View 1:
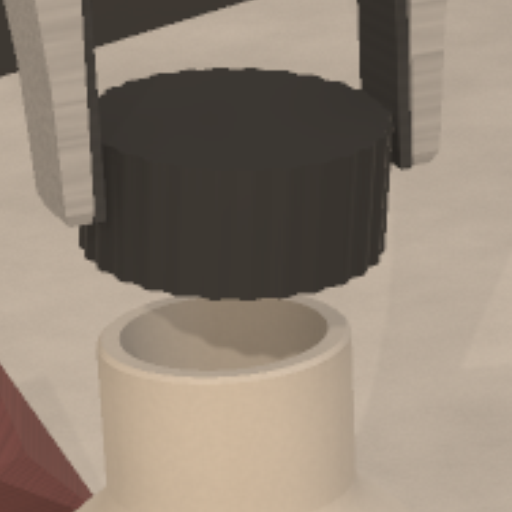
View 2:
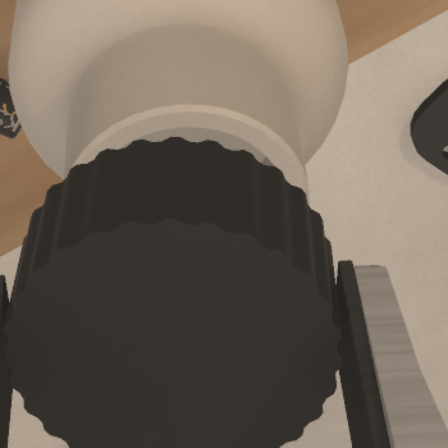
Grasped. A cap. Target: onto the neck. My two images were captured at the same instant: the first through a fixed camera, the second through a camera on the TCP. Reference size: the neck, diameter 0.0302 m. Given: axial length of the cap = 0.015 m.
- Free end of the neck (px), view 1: [222, 331]
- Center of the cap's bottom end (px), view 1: [231, 241]
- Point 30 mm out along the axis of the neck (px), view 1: [210, 88]
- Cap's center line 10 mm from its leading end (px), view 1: [234, 161]
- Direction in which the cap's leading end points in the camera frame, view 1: [0.03, 0.88, 0.48]
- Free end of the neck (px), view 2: [186, 212]
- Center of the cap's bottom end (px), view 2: [176, 271]
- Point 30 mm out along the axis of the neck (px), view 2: [196, 390]
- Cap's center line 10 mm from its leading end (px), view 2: [173, 326]
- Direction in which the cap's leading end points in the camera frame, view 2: [0.05, -0.61, 0.79]
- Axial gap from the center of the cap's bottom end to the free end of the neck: 11 mm
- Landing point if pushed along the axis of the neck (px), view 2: [173, 211]
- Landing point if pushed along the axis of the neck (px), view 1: [235, 330]
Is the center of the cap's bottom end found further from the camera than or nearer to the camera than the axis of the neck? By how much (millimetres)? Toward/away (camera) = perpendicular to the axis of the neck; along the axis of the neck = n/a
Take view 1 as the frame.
0 mm
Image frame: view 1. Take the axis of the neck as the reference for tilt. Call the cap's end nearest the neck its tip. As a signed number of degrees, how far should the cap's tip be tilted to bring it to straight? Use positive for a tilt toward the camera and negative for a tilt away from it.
+2.6°
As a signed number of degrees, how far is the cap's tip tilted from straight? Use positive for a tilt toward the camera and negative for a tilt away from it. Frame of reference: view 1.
-2.6°
